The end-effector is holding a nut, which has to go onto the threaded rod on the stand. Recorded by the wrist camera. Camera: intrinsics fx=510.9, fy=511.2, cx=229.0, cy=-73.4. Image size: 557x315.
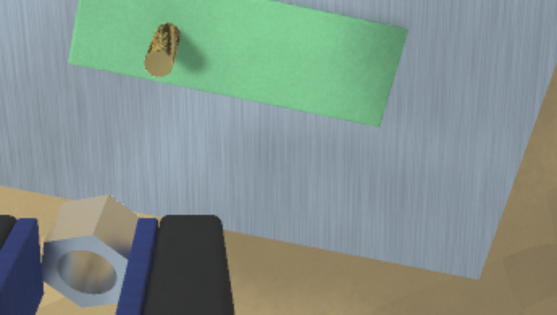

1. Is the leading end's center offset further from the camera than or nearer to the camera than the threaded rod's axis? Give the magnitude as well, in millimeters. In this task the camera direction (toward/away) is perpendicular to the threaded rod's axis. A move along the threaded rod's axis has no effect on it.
2.2 mm nearer
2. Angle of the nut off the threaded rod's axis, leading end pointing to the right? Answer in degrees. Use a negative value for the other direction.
3
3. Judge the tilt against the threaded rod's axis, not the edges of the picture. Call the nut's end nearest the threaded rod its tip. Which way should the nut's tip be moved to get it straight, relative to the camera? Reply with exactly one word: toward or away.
away
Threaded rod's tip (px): (158, 64)
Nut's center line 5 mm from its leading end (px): (87, 271)
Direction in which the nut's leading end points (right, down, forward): [0.11, -0.34, 0.93]
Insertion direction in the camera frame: [0.01, -0.18, 0.98]
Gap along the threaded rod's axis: 45.5 mm
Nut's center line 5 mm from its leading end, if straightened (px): (91, 265)
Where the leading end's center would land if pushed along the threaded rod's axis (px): (160, 53)
